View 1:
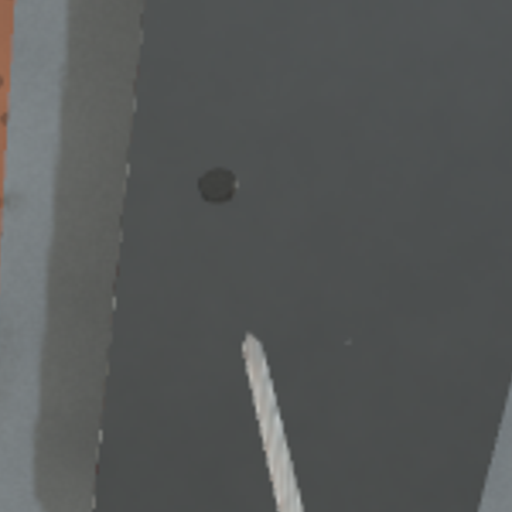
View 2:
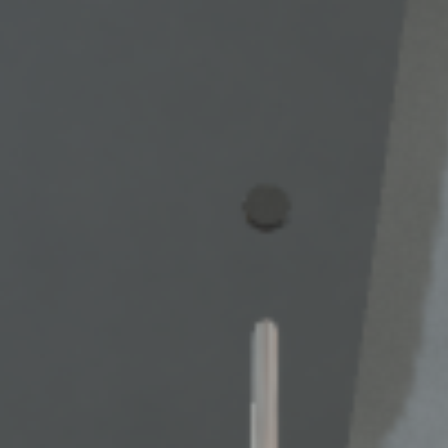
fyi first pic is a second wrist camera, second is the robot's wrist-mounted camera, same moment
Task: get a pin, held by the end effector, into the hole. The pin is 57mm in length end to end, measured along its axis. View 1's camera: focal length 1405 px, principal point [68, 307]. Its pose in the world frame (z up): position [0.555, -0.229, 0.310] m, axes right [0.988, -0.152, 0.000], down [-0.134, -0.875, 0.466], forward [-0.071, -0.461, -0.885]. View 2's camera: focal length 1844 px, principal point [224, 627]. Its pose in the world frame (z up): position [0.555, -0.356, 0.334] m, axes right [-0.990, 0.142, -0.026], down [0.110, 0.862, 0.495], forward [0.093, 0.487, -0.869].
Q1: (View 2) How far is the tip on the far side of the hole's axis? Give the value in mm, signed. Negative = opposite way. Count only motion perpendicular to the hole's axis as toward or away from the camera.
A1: -1
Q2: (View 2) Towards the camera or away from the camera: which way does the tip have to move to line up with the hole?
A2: away
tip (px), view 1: [249, 333]
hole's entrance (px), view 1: [217, 186]
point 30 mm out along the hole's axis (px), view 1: [244, 296]
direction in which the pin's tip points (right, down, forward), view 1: [0.00, -0.47, 0.88]
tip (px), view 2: [265, 320]
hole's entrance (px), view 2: [266, 208]
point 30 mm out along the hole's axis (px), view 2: [264, 308]
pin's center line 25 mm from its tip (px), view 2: [263, 438]
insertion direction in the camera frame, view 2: [0.03, -0.49, 0.87]
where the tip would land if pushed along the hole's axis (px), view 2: [268, 197]
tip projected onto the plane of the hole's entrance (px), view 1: [216, 195]
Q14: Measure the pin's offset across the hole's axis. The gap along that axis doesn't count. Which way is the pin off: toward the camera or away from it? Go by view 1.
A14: Away from the camera, 1 mm.
